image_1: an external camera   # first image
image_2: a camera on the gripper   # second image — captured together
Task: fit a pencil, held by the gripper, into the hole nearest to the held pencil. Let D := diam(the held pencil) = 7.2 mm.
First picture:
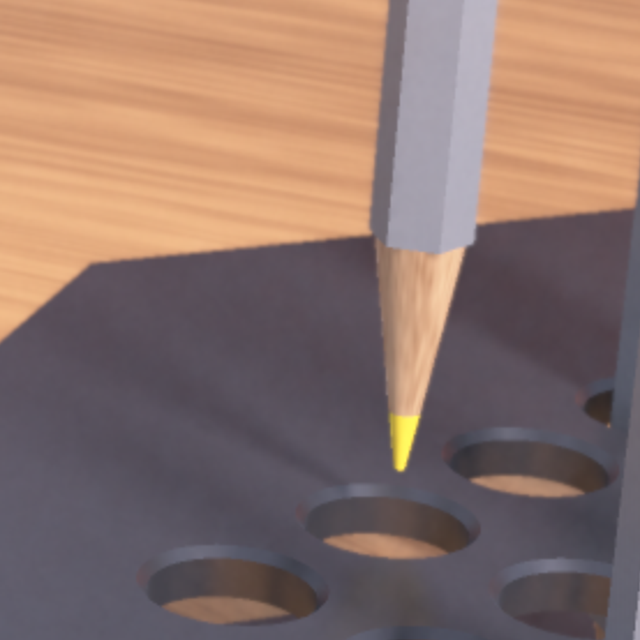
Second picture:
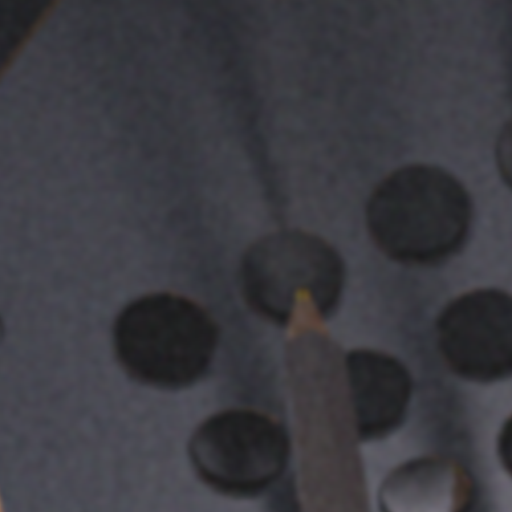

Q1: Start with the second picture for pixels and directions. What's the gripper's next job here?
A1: It's lined up and straight, so push it straight in.
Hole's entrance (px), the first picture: (387, 520)
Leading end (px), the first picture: (399, 467)
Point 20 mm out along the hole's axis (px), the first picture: (413, 247)
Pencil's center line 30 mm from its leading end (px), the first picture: (438, 49)
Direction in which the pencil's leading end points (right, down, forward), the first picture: [-0.04, 0.94, 0.34]
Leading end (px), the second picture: (301, 290)
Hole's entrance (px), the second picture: (293, 279)
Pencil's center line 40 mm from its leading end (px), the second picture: (328, 465)
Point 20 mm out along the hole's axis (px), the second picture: (305, 360)
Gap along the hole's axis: 3.7 mm
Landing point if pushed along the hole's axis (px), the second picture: (299, 276)
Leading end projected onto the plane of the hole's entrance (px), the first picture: (394, 516)
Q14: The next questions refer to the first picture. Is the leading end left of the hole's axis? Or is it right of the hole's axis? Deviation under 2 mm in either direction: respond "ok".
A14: ok
